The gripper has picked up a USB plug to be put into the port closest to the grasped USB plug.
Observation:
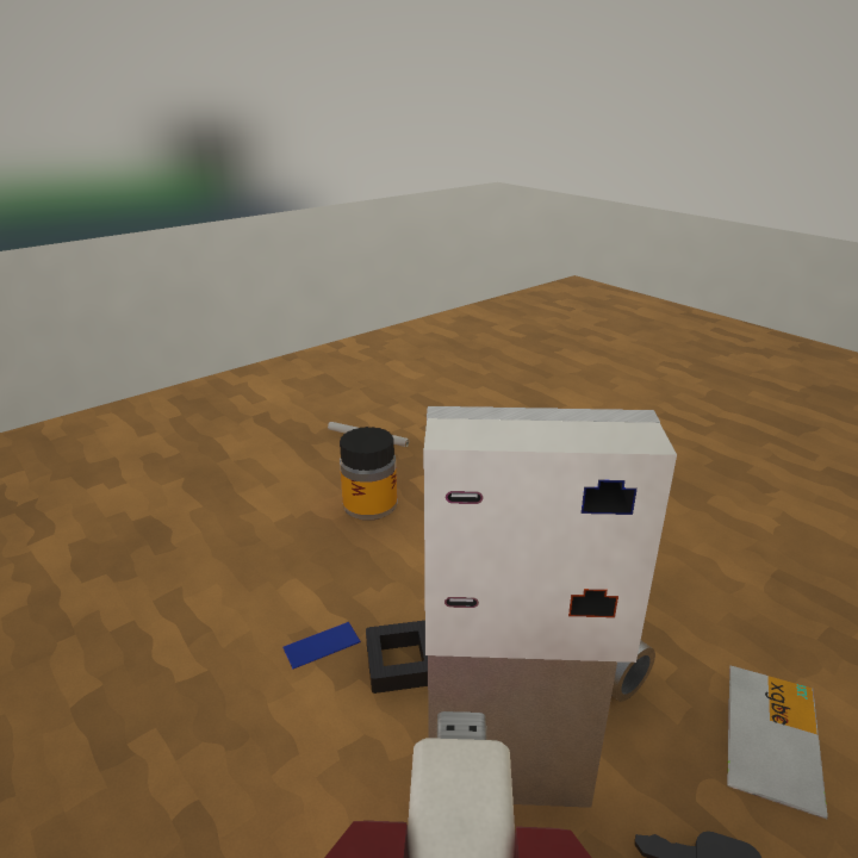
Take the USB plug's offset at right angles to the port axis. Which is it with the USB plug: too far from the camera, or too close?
Too close to the camera, 0.7 mm.
